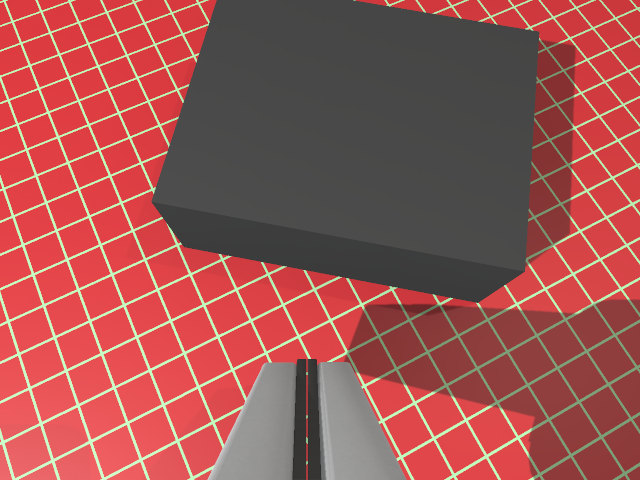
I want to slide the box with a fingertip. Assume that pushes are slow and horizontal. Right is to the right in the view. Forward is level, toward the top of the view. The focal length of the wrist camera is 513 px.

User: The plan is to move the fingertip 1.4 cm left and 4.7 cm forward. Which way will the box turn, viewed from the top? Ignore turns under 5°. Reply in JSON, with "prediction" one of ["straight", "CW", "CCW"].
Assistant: {"prediction": "CW"}

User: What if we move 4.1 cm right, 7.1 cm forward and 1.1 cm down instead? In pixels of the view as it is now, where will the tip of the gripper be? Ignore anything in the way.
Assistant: (459, 123)

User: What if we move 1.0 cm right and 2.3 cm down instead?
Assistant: (348, 393)

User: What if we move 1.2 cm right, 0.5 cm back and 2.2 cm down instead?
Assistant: (355, 414)
